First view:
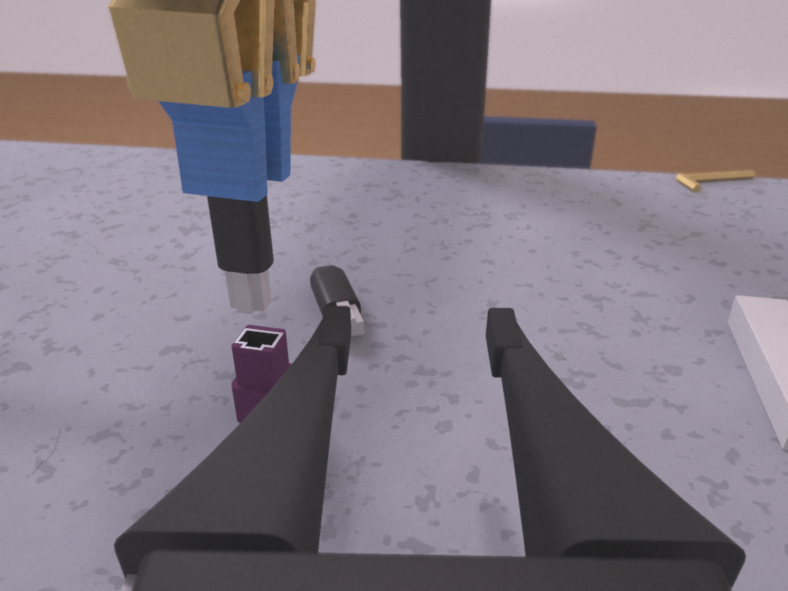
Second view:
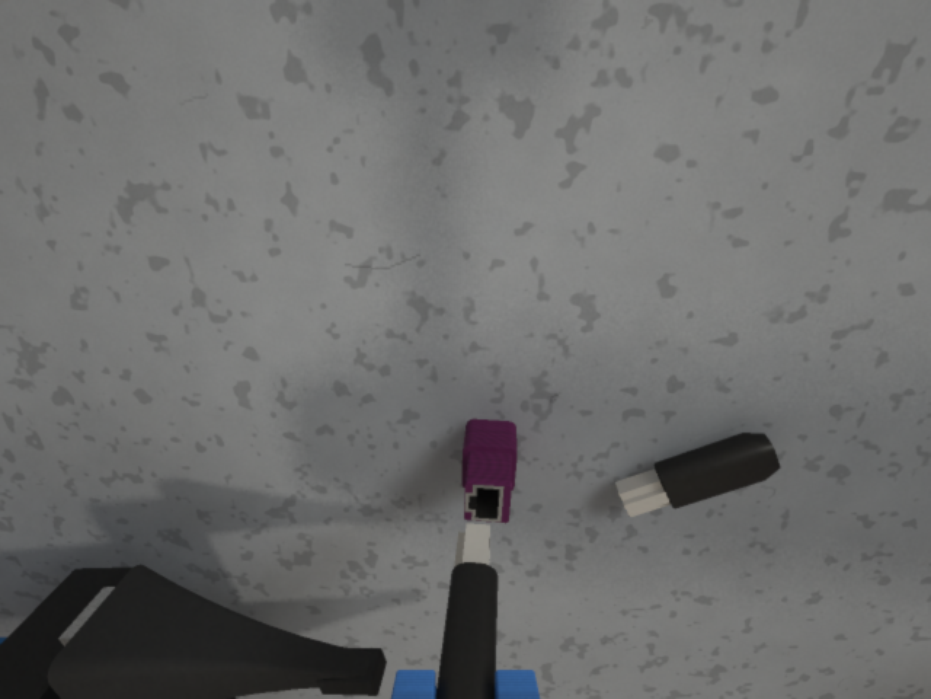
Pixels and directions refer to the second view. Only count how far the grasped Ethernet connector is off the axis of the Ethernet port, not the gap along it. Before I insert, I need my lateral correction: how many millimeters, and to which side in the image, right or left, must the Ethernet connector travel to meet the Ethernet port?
2 mm, right

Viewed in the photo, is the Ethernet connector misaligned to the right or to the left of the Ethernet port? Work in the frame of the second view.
Left
